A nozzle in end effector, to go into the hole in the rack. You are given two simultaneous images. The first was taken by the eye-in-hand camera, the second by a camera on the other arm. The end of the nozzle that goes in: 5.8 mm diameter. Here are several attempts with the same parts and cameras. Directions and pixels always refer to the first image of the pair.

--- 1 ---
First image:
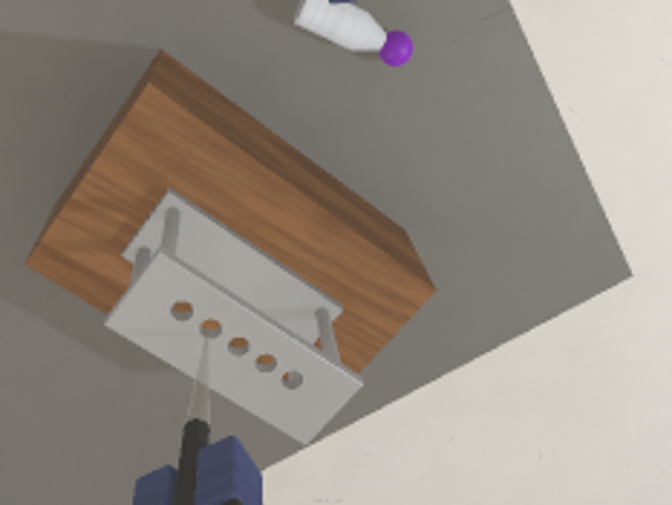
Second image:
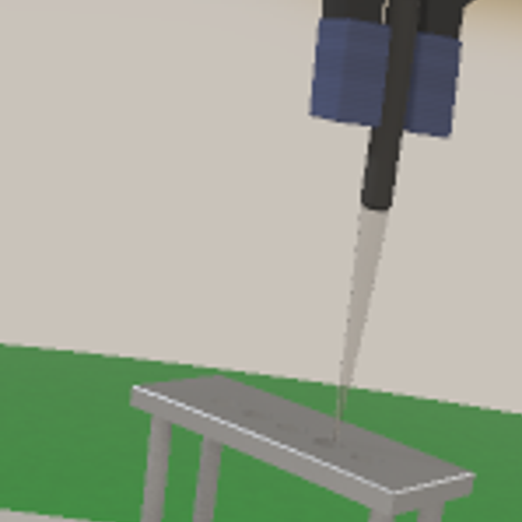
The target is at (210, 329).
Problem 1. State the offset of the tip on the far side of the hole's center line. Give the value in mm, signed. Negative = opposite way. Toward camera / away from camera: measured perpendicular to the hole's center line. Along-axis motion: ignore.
+2
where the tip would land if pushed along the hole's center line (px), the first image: (207, 335)
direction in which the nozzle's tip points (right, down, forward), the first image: [-0.01, -0.42, 0.91]

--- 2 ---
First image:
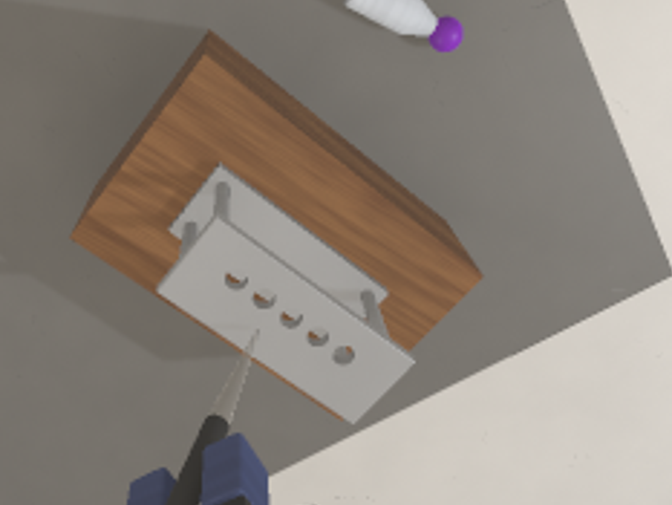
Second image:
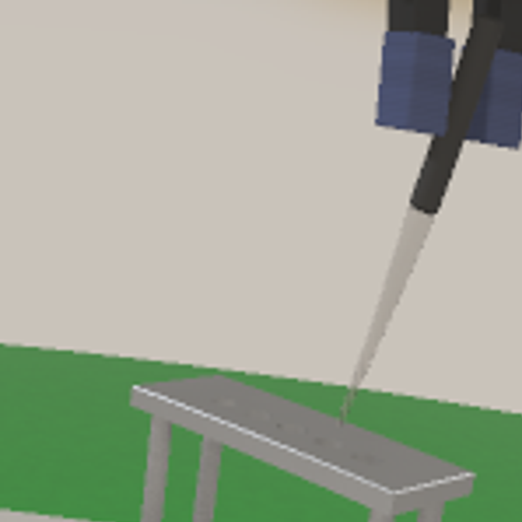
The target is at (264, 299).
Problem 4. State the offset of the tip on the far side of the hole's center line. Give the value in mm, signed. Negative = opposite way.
+9
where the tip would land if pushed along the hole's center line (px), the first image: (258, 327)
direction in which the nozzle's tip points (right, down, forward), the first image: [0.19, -0.43, 0.88]
